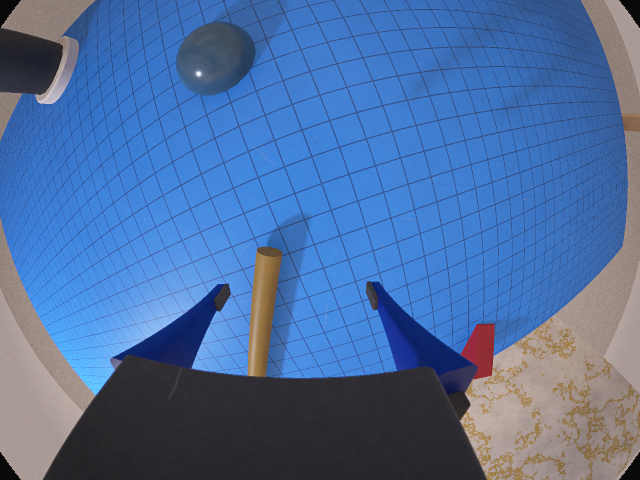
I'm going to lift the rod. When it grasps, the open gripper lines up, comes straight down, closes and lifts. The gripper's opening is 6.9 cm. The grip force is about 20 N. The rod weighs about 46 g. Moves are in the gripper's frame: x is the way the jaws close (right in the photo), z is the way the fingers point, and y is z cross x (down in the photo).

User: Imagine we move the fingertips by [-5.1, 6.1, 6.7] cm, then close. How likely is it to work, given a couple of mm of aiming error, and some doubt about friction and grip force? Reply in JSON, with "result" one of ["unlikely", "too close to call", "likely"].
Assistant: {"result": "likely"}

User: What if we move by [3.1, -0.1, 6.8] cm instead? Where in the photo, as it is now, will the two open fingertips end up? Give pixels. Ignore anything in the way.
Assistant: [297, 243] and [387, 241]

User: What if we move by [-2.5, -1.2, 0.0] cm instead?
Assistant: [183, 266] and [315, 265]

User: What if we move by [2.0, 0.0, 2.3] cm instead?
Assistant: [273, 270] and [389, 266]

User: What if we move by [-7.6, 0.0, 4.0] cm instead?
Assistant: [157, 259] and [239, 259]
